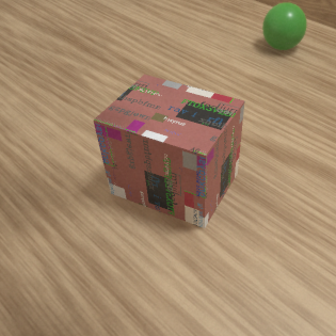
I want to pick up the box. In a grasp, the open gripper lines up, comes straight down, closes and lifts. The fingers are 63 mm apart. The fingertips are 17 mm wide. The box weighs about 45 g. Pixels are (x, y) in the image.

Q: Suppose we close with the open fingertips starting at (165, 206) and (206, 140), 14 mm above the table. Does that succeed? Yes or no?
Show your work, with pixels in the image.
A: Way in: clear.
The fingers overlap it by 41 mm from their tips.
Width at the pads: 51 mm
Once gripped, the pads press on it head-on.
Weight: about 45 g
Center of mass: (173, 149), 8 mm horizontally from the middle of where it's gripped
The pads can hold that.
Answer: Yes
